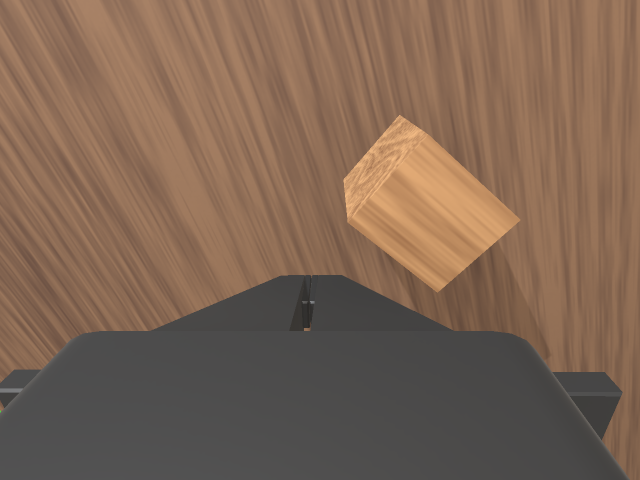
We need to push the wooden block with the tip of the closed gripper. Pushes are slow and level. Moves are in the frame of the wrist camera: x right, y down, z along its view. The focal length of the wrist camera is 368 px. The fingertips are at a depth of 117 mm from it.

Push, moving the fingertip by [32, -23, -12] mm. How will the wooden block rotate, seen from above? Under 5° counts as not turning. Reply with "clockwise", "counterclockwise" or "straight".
counterclockwise

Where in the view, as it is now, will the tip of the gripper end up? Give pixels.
[422, 213]

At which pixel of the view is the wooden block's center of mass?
[416, 196]

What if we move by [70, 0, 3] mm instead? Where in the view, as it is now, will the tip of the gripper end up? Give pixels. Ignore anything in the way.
[526, 285]
